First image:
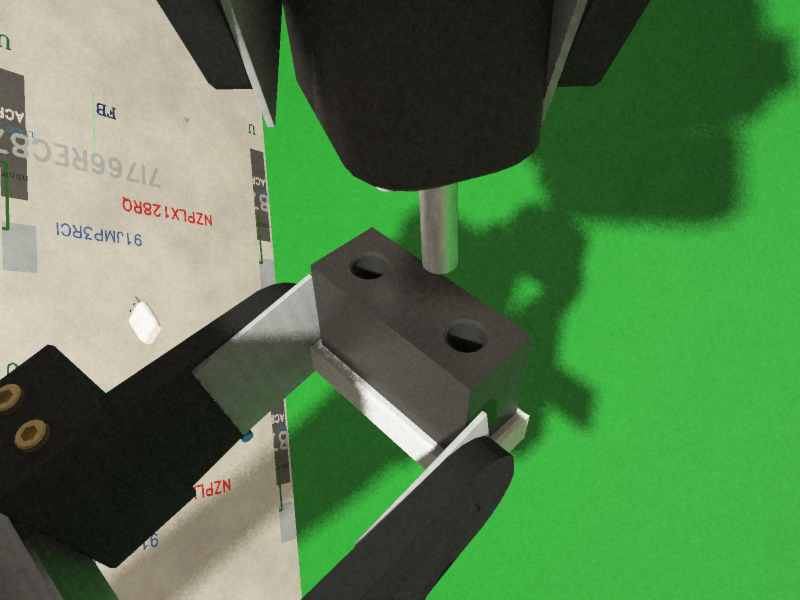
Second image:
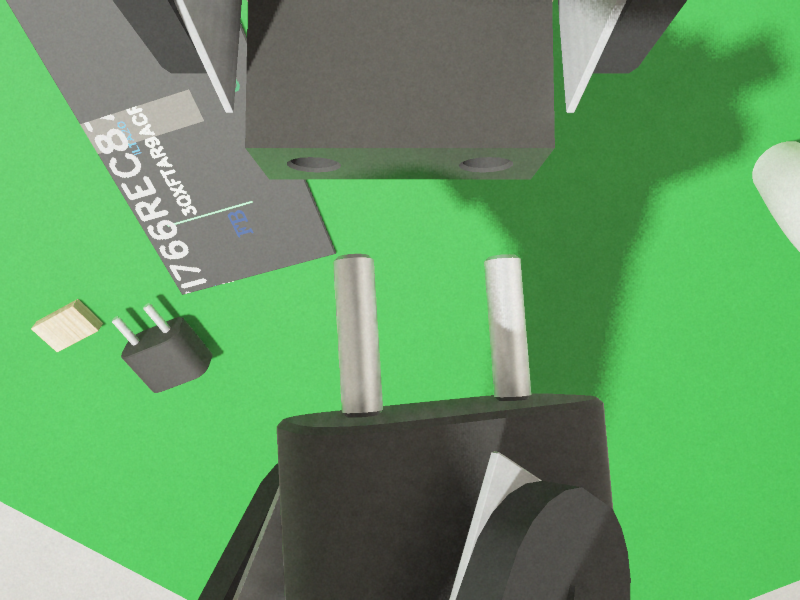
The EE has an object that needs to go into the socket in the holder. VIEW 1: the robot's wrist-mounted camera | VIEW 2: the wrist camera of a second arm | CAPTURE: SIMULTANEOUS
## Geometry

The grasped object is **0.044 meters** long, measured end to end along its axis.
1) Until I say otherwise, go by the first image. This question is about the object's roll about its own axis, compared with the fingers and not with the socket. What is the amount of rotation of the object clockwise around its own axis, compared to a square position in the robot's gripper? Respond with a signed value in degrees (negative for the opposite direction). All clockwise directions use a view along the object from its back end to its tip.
-20
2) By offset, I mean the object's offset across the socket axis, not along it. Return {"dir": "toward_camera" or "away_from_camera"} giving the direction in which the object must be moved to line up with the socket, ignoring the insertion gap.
{"dir": "toward_camera"}
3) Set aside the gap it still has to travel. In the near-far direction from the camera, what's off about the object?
It's too far from the camera.
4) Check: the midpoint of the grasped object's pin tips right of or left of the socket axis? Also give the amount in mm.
0 mm
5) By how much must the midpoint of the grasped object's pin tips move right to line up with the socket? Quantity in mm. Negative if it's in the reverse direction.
0
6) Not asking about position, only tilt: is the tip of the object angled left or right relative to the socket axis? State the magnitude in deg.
3 deg right
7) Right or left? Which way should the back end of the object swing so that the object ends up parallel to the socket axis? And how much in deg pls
3 deg right
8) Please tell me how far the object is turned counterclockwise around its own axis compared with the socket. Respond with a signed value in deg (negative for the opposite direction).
-24
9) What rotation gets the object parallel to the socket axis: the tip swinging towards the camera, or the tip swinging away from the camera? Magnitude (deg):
2 deg away
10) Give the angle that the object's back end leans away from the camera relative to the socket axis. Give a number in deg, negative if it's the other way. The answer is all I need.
2
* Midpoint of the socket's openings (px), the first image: (415, 298)
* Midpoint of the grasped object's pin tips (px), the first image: (413, 222)
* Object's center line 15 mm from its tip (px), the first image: (407, 120)
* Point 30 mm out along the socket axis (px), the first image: (417, 103)
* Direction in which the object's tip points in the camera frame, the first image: [0.06, 0.72, 0.69]
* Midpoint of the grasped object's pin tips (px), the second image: (431, 256)
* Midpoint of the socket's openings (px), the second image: (400, 165)
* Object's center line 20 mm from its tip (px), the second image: (443, 433)
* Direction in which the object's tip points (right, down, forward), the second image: [-0.07, -0.99, 0.08]
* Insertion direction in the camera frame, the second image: [0.00, -1.00, 0.08]
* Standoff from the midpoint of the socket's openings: 10 mm
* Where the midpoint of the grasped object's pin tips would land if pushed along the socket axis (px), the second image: (431, 172)
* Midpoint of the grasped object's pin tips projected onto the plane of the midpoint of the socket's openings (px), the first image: (412, 274)
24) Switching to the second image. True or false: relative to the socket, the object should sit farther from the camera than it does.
False
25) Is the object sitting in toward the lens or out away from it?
out
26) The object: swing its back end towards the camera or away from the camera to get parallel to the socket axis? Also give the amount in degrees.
0 deg
